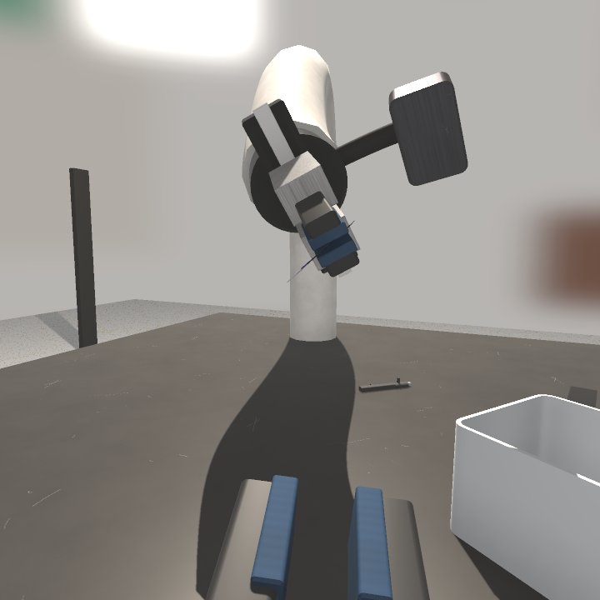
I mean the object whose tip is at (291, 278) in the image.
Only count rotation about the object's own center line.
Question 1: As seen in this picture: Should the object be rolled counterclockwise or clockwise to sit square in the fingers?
Clockwise
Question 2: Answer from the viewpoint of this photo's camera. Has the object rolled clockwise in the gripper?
No
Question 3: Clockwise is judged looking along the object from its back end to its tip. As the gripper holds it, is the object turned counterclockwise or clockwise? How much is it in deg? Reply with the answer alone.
28.7 degrees clockwise
